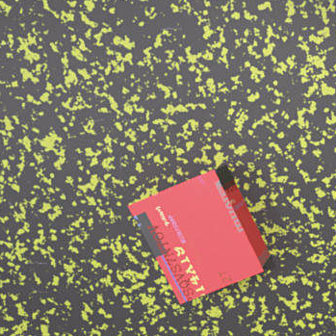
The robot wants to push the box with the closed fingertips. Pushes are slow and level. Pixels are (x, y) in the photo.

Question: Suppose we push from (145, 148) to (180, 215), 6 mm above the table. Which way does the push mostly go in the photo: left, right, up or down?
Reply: down

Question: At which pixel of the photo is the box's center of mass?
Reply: (203, 233)

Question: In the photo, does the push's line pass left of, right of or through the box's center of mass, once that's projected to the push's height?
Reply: Left of it

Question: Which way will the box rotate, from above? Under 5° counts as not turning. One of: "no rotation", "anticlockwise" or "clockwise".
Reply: anticlockwise
